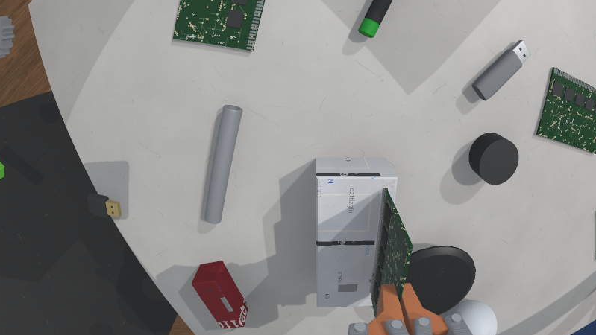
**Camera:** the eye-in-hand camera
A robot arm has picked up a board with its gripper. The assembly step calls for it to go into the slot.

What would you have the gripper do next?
It's lined up and straight, so push it straight in.
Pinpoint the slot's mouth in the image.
[378, 248]
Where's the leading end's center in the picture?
[378, 249]
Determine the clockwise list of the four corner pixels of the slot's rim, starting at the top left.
[382, 188], [388, 188], [373, 294], [369, 294]
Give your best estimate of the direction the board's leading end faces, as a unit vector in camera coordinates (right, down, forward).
[0.00, -0.42, 0.91]
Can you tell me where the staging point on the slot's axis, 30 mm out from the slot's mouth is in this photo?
[387, 280]
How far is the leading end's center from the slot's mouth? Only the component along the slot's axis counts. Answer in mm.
2.0 mm
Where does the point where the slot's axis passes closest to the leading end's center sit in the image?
[378, 250]
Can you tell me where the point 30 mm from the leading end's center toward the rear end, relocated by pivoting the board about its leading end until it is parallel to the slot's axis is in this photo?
[387, 282]
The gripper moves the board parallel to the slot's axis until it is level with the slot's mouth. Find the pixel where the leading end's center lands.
[378, 247]
